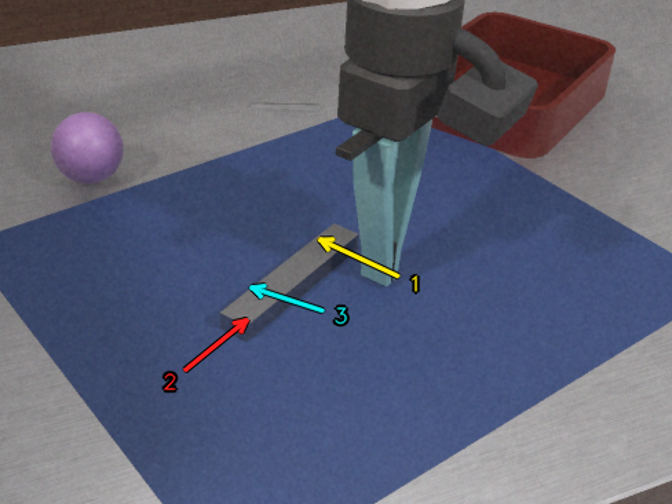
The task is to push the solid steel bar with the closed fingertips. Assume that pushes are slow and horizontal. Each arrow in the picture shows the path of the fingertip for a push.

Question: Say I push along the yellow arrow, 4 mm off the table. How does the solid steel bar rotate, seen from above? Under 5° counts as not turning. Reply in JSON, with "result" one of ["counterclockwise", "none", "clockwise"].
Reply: {"result": "counterclockwise"}

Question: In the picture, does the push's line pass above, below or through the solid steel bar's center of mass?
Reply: Above it

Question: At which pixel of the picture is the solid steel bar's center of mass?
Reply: (293, 278)

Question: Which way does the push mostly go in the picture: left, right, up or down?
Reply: left
